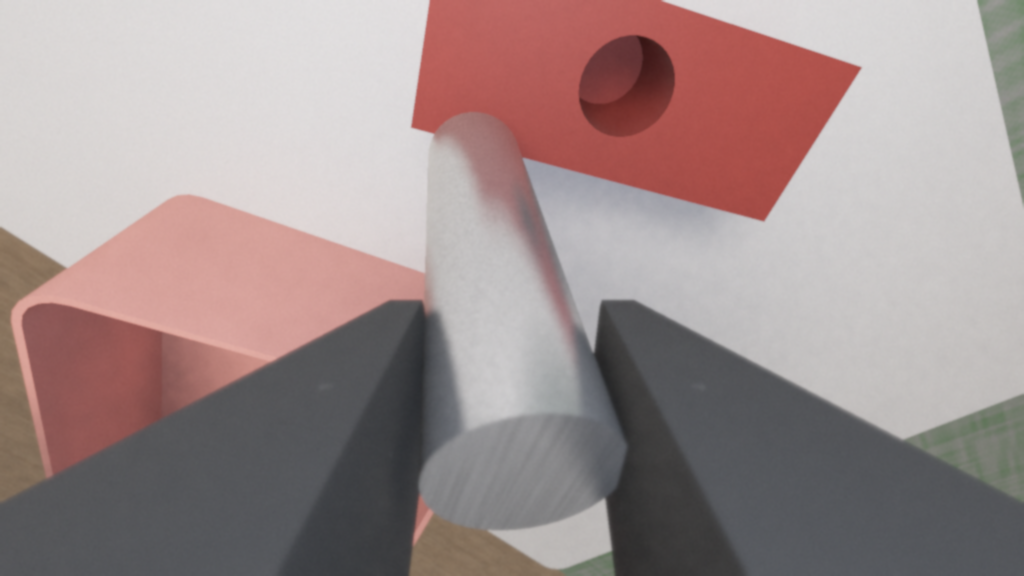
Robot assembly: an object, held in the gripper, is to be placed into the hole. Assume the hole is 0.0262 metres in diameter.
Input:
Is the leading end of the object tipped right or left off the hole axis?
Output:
Left
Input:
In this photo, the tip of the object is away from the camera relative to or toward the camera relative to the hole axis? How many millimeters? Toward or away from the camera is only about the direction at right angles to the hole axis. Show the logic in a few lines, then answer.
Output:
Leading end at (474, 158), hole at (626, 88)
Gap along the axis ≈ 5.4 mm
Pushed straight in, it lands at (475, 151)
Its miss has a component of 19.6 px away from the camera
Scale that way ≈ 3.56 px/mm
Offset = 19.6 / 3.56 = 5.5 mm
So: Away, 5.5 mm
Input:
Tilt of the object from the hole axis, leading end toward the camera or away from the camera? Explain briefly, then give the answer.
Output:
Leading end at (474, 158)
50 mm back along its center line: (490, 256)
If it were straight, that would be at (457, 244)
The difference has a component of 21.3 px away from the camera
At about 4.46 px/mm, that's 21.3 / 4.46 = 4.8 mm
Its rear end leans asin(4.8 / 50) = 6° that way, so its leading end points toward the camera
So: Toward
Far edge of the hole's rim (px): (632, 135)
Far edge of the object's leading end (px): (487, 196)
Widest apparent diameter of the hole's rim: 106 px
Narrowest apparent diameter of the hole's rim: 91 px
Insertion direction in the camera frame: [0.00, -0.57, 0.82]
